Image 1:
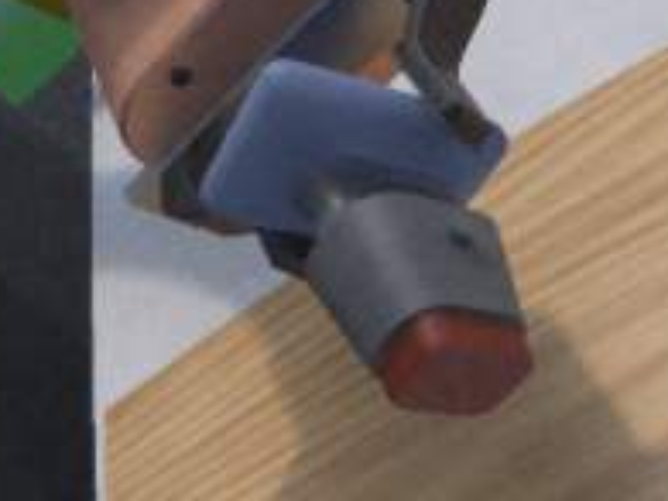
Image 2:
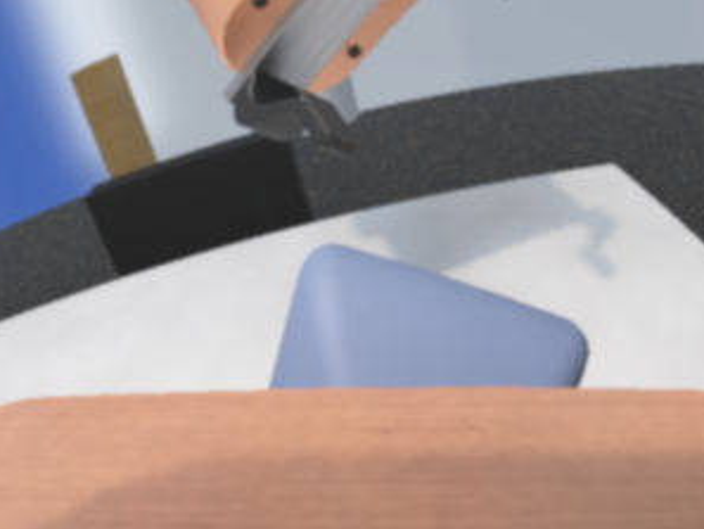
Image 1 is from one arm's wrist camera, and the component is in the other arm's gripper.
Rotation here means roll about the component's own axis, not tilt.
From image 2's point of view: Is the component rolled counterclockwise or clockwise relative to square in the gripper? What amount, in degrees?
clockwise, 18 degrees

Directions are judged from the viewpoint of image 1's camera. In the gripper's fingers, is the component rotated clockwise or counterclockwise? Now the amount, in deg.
counterclockwise, 18 degrees
